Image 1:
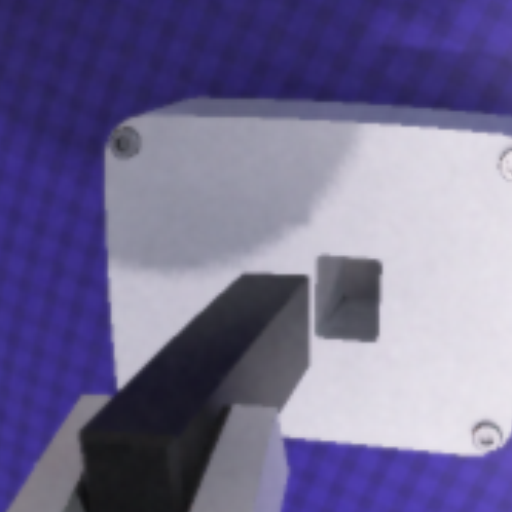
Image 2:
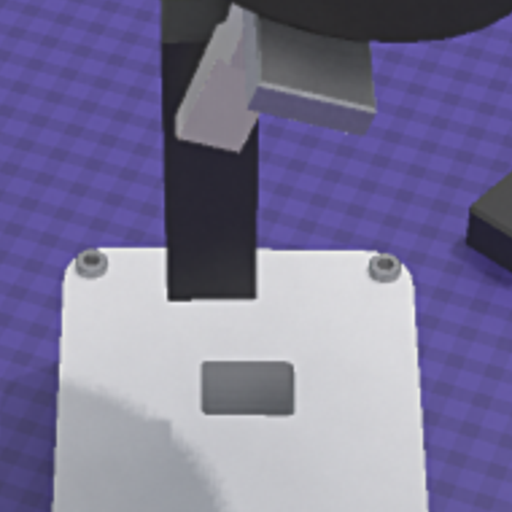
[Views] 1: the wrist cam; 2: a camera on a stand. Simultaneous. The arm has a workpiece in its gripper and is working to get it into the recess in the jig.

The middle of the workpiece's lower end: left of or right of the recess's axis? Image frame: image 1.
Left
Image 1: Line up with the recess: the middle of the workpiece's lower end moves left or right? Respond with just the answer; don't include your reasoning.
Right
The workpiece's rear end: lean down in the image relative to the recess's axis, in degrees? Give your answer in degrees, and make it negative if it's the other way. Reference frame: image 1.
-1
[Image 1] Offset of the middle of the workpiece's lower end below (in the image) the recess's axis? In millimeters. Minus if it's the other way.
-8
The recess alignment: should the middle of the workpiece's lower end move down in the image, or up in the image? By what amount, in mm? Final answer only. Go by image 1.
8 mm down
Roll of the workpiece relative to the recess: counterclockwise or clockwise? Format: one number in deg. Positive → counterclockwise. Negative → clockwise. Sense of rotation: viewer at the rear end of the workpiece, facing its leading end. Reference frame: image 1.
1
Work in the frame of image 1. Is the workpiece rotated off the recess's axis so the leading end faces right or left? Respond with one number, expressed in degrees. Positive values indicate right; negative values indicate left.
-2
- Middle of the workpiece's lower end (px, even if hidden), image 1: x=277, y=319
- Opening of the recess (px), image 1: x=347, y=299
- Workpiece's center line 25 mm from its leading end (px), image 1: x=232, y=373
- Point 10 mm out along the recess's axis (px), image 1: x=336, y=315
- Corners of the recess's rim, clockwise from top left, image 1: x=316, y=254, x=382, y=259, x=378, y=343, x=314, y=337
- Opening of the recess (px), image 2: x=247, y=388
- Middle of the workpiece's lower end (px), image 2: x=211, y=280
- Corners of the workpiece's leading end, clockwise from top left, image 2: x=170, y=260, x=251, y=259, x=253, y=300, x=170, y=302
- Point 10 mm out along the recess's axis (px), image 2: x=249, y=354
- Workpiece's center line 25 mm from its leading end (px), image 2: x=210, y=181
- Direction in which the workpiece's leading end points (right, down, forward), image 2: [0.03, 0.68, 0.74]
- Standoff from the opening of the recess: 35 mm
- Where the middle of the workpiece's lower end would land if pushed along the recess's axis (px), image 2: x=207, y=405
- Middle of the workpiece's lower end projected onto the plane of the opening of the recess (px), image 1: x=327, y=261
